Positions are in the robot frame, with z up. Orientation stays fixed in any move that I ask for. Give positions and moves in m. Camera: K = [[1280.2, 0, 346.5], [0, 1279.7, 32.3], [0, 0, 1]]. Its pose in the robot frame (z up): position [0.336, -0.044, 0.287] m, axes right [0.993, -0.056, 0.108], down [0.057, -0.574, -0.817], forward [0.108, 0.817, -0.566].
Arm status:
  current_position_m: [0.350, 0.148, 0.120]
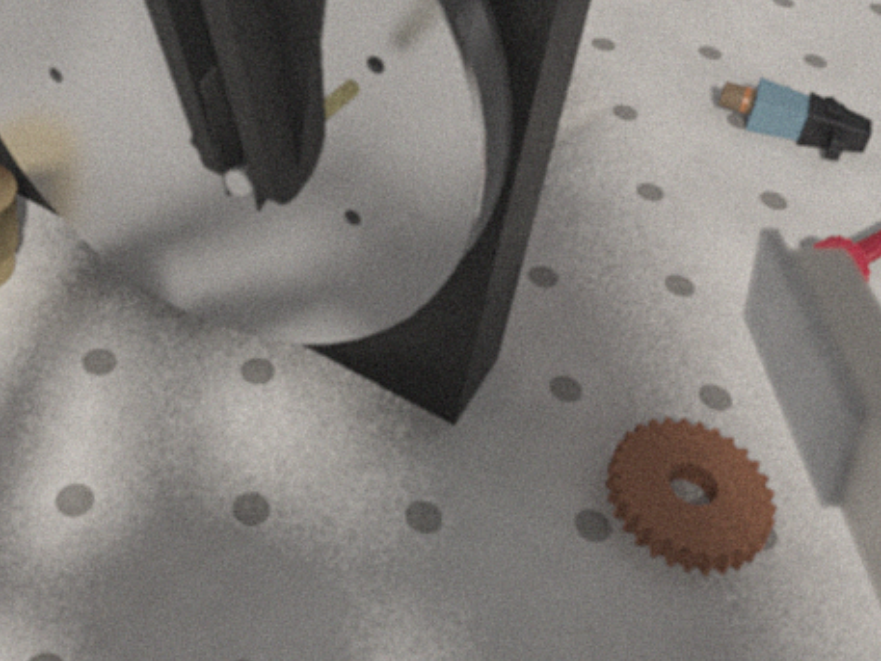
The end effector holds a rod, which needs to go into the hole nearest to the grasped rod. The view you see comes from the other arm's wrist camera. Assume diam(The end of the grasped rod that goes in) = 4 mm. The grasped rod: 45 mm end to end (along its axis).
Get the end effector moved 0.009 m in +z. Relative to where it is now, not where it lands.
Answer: [0.000, 0.000, 0.009]
